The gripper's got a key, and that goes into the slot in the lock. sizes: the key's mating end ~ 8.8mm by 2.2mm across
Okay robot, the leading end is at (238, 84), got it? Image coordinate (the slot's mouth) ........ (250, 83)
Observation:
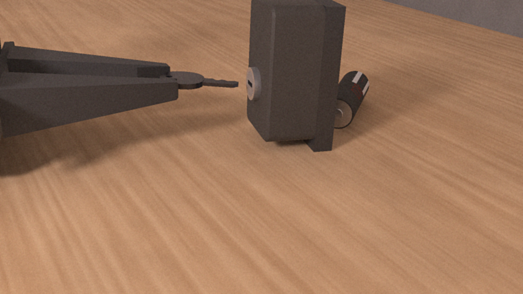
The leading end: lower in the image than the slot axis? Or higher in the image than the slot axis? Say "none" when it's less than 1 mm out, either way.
none

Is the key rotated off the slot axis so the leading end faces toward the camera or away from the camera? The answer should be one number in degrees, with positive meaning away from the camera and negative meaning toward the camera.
-16

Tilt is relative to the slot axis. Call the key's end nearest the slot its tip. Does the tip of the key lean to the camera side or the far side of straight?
It leans to the camera side, by 16°.

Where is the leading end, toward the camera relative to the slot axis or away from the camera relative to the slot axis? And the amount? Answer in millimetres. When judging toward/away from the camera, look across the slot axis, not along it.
Unclear from this view: probably between 4 mm toward and 6 mm away. A closer look or another angle would help.

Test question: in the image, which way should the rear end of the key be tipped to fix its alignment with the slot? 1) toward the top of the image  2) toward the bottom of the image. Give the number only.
2

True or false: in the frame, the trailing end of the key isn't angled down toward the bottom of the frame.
True

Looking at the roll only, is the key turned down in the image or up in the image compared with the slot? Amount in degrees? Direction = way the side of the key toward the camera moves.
Hard to tell from this view: probably between 15 degrees up and 16 degrees down. I'd look again from closer, or from another side.
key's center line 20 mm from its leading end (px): (204, 81)
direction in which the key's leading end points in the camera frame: [1.00, 0.07, 0.02]
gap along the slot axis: 7 mm
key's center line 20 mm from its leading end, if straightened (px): (204, 85)
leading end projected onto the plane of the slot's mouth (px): (250, 83)
